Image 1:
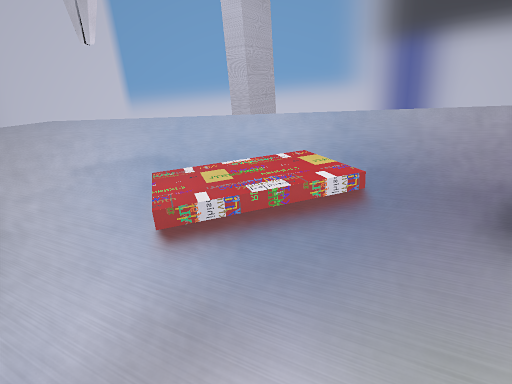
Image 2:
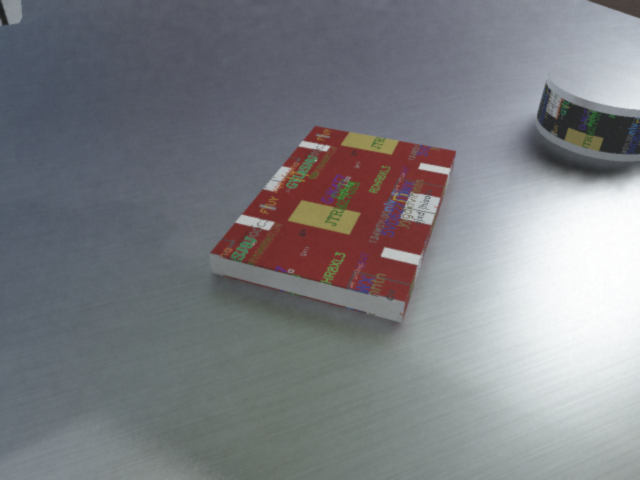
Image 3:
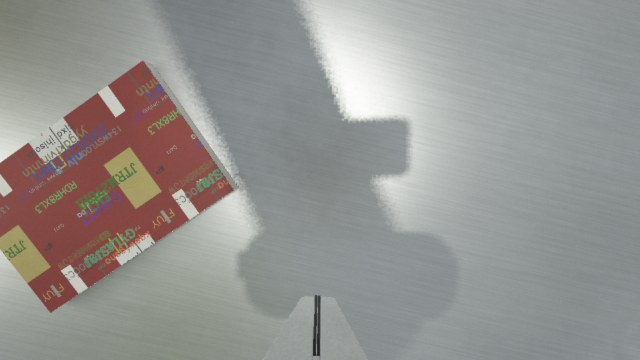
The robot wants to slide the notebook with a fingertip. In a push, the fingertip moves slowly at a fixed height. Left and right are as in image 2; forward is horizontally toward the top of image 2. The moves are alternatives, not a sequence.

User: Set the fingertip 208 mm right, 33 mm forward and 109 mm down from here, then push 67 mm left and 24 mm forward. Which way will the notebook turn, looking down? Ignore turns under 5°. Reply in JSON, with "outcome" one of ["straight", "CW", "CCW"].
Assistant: {"outcome": "straight"}

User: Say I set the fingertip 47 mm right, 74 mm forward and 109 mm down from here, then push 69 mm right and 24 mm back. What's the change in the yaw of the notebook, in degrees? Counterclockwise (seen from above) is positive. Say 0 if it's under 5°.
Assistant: 18
